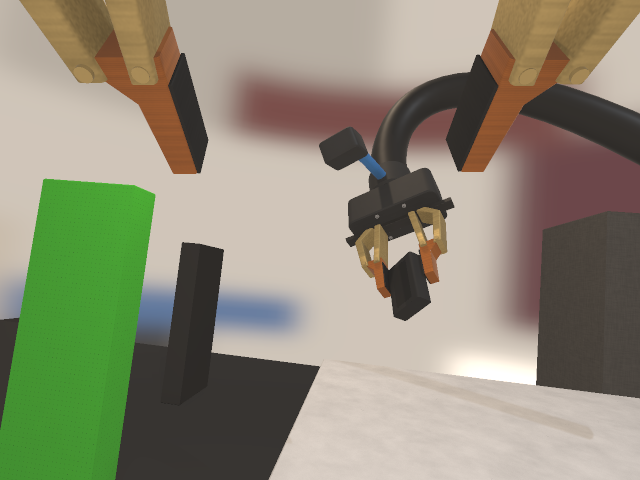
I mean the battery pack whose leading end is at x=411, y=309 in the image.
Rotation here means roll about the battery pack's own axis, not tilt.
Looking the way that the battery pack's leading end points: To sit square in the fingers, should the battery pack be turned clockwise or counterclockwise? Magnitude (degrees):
30° counterclockwise
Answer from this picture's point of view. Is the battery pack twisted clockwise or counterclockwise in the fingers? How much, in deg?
30° counterclockwise
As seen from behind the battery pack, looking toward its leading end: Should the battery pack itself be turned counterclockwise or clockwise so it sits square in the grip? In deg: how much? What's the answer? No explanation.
30° counterclockwise
